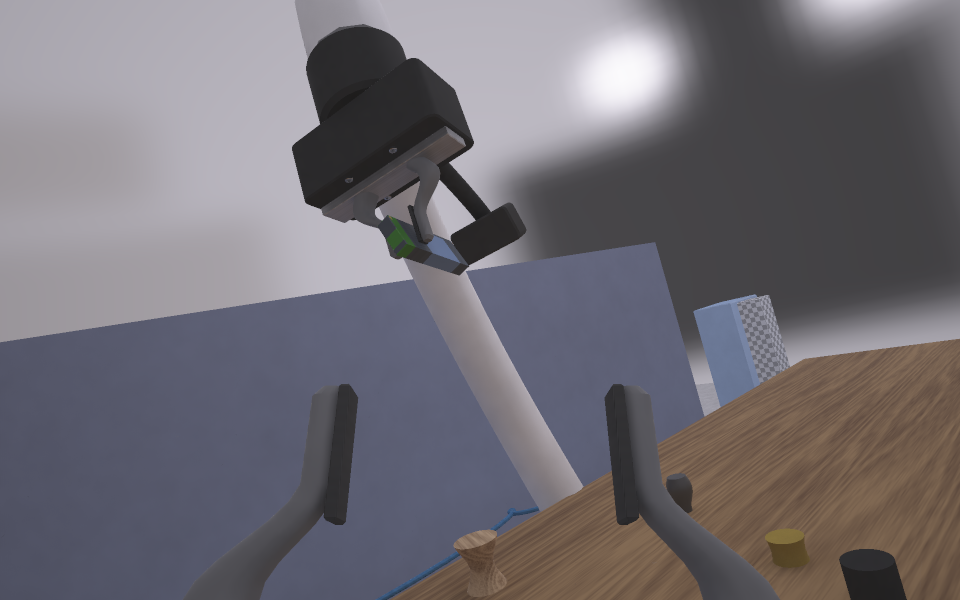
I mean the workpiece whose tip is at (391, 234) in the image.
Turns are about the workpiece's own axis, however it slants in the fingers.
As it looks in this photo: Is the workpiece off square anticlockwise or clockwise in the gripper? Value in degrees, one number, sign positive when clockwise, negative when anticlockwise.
-18
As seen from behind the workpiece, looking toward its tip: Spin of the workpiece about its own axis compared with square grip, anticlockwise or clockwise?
clockwise
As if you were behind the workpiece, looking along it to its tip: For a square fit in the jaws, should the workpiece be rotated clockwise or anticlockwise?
anticlockwise
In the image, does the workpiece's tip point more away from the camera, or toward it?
toward
